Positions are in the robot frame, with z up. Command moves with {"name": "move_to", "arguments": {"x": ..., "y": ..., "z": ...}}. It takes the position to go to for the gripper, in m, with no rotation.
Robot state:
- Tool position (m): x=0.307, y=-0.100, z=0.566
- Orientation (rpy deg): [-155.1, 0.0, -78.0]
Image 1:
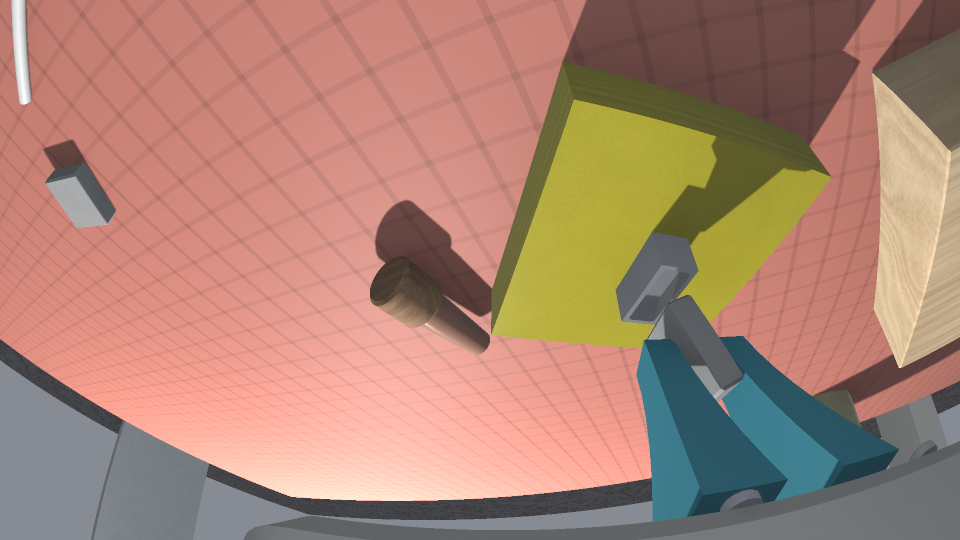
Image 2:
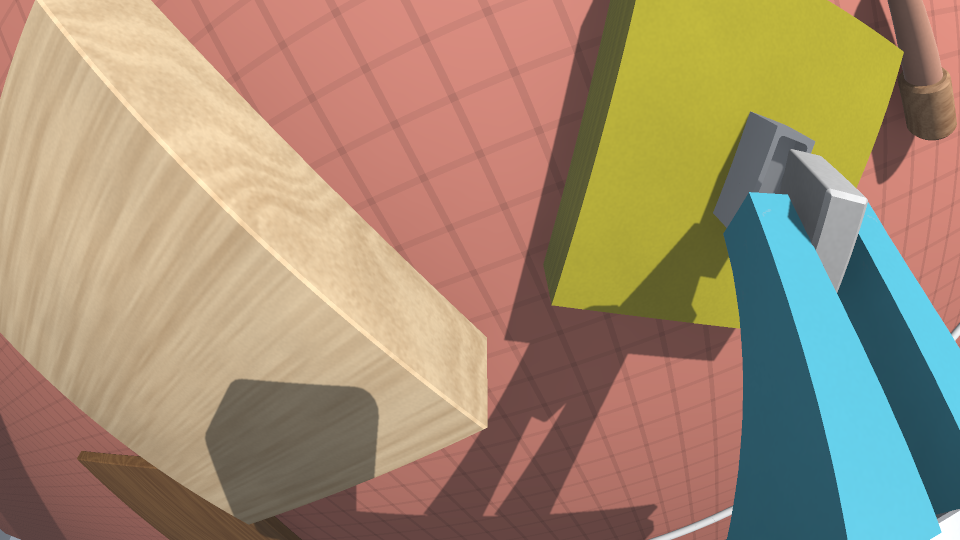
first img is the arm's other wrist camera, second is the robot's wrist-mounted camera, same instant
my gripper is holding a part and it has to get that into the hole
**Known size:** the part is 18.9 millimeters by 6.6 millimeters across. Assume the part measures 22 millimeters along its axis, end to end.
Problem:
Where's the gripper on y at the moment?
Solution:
-0.100 m

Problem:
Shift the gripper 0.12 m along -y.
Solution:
{"name": "move_to", "arguments": {"x": 0.307, "y": -0.220, "z": 0.566}}

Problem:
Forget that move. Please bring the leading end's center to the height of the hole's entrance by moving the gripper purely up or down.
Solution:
{"name": "move_to", "arguments": {"x": 0.307, "y": -0.100, "z": 0.560}}
